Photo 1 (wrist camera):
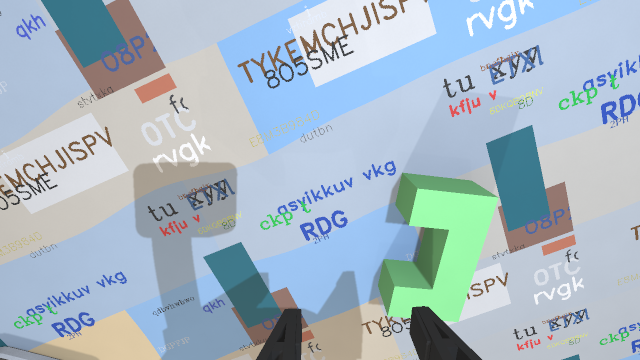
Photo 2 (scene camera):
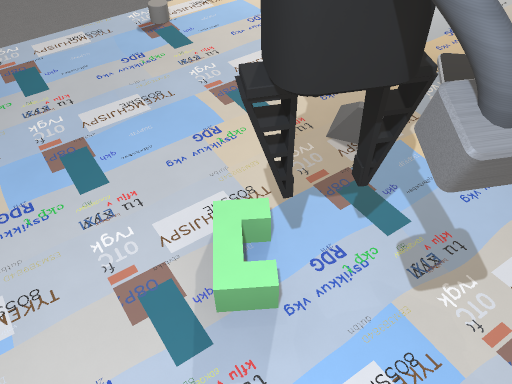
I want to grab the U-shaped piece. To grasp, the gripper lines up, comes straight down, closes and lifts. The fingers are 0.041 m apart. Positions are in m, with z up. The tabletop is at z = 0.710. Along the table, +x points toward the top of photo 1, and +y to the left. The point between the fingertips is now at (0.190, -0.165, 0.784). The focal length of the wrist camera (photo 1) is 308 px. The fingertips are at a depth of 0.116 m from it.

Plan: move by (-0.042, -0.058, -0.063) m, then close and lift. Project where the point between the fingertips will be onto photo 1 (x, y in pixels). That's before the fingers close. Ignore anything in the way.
(433, 297)

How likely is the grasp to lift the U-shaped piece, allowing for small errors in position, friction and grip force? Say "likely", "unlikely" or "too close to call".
unlikely

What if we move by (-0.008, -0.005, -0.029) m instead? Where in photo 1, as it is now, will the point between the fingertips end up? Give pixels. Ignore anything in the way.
(357, 288)

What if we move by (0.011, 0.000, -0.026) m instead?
(349, 257)
